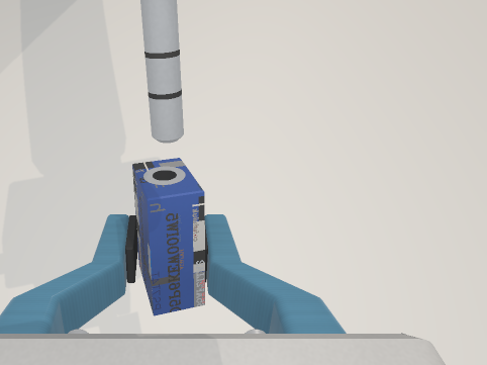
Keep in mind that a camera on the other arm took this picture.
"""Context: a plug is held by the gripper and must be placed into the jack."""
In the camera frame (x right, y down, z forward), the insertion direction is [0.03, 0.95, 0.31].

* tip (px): (168, 138)
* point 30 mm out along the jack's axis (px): (160, 73)
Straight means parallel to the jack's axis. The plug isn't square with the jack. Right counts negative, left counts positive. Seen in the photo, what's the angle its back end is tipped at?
2°
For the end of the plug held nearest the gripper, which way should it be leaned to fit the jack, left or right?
right
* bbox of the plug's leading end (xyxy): [156, 134, 179, 143]
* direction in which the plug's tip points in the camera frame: [0.06, 0.94, 0.35]
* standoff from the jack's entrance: 23 mm
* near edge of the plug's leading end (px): (168, 143)
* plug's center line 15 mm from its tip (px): (162, 63)
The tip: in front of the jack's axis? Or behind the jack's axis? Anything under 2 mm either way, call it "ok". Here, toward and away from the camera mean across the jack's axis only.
in front
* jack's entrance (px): (164, 175)
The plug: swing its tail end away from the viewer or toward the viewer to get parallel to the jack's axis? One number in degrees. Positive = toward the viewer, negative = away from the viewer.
-2
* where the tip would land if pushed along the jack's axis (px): (171, 239)
